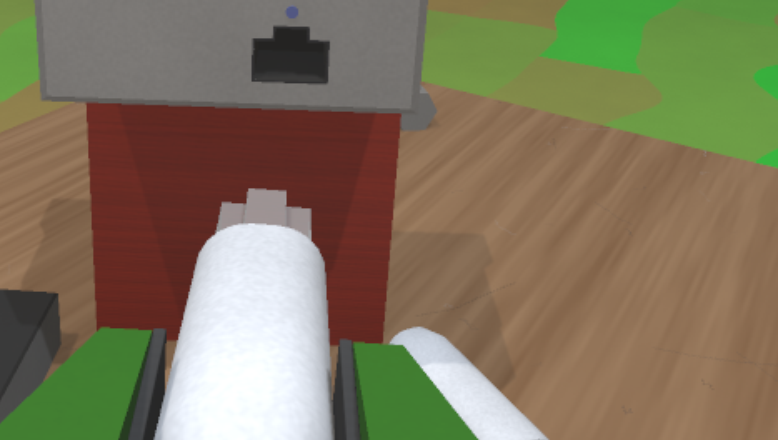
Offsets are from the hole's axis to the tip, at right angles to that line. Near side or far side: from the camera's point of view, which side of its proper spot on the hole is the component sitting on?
Far side

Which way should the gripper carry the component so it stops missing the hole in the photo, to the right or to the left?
It should carry it to the right.

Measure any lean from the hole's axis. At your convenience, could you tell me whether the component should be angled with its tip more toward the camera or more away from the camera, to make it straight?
Toward

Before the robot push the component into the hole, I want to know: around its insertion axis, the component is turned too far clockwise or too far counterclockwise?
Too far clockwise
